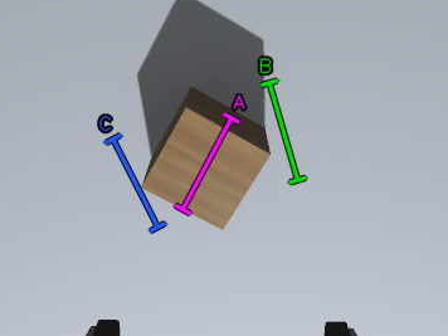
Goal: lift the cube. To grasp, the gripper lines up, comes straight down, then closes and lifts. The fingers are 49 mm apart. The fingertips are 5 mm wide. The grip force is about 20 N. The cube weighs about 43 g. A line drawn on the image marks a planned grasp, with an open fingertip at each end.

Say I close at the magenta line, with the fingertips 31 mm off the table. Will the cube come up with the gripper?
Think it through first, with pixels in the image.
Open fingertips: [182, 209] and [231, 118]
Way in: clear.
The fingers overlap it by 11 mm from their tips.
Width at the pads: 41 mm
Once gripped, the pads press on it head-on.
Weight: about 43 g
Center of mass: [206, 156], 1 mm horizontally from the middle of where it's gripped
The pads can hold that.
Answer: Yes
